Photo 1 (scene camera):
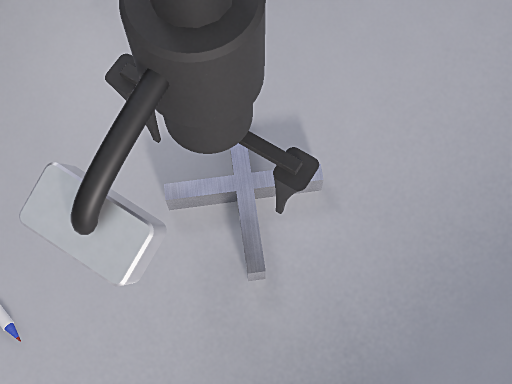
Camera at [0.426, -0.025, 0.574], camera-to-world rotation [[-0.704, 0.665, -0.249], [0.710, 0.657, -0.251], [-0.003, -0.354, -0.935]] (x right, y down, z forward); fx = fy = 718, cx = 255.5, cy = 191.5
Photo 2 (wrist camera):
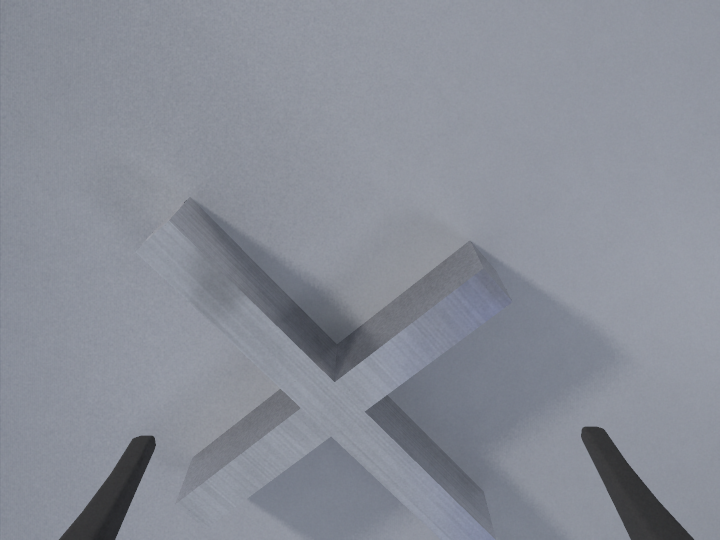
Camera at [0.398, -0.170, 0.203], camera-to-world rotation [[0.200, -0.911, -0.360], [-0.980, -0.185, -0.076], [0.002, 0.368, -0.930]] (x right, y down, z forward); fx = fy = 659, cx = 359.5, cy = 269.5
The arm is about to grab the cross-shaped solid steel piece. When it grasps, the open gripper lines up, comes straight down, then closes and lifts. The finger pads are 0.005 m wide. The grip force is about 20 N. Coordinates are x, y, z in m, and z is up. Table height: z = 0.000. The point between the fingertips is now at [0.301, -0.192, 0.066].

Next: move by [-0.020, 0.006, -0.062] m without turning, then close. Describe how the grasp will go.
It's held firmly, and lifts cleanly.

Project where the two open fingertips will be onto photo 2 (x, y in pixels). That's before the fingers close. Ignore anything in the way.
[184, 377] and [490, 371]

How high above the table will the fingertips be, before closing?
0.004 m
